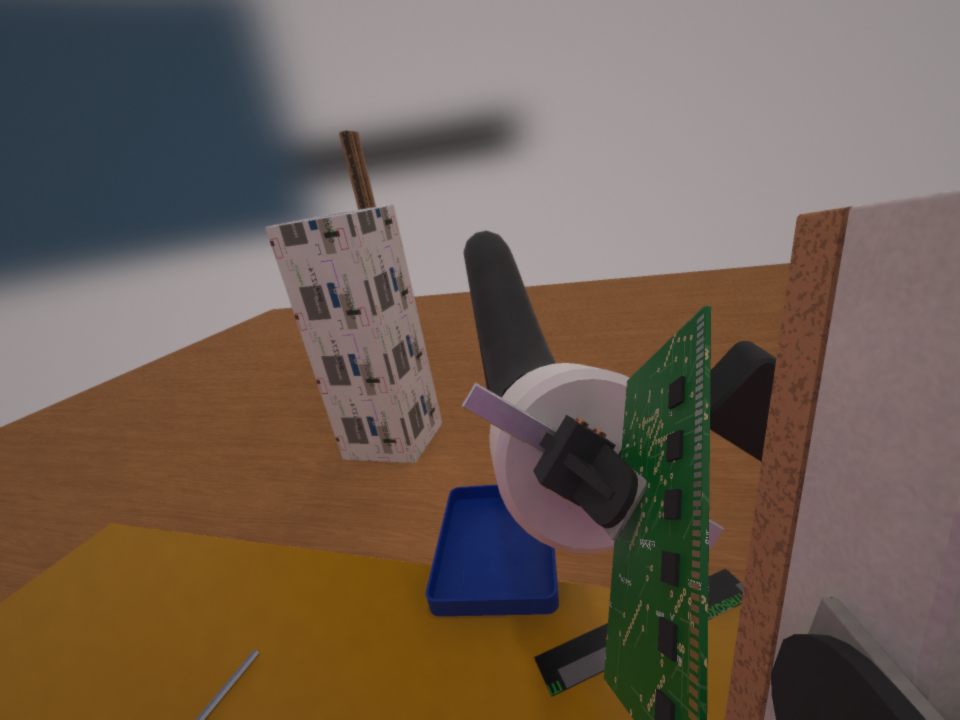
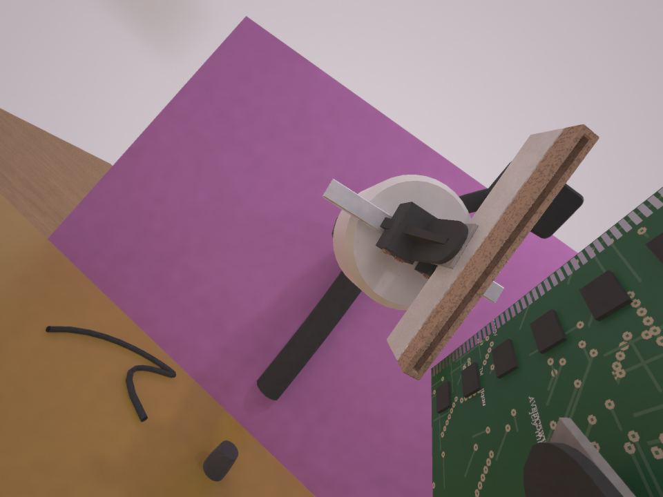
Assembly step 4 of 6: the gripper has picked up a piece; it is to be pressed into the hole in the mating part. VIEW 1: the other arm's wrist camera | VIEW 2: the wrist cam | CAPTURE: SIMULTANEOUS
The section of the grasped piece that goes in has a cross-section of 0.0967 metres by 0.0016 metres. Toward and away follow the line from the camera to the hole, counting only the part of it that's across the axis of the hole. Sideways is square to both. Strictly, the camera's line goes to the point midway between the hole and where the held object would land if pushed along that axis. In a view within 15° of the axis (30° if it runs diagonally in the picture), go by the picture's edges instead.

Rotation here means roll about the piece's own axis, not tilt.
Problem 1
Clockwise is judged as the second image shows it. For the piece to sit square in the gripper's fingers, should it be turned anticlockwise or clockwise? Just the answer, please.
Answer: Anticlockwise
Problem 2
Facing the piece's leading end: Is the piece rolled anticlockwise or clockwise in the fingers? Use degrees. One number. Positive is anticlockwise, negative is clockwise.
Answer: +17.4
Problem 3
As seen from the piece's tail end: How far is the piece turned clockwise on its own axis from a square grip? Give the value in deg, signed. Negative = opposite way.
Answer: +17.4
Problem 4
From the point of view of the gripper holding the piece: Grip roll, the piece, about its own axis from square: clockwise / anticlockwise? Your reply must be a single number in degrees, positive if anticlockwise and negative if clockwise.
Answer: -17.4
